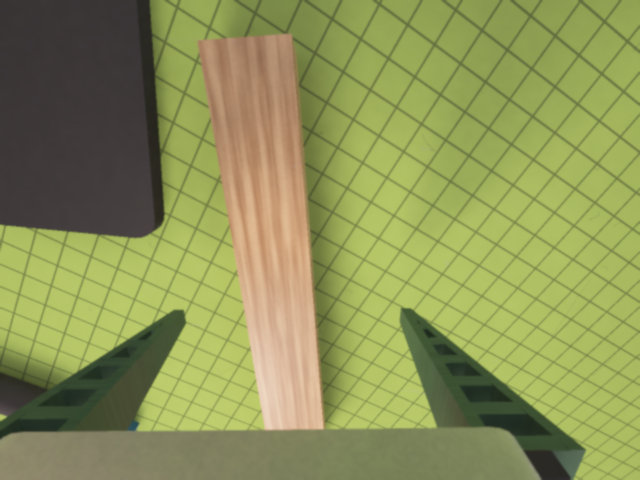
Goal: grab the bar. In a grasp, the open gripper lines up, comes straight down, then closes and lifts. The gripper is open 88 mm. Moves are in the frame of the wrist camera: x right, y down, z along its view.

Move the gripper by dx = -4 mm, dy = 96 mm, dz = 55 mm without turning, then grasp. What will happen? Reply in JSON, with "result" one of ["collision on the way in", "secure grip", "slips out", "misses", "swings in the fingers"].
{"result": "misses"}
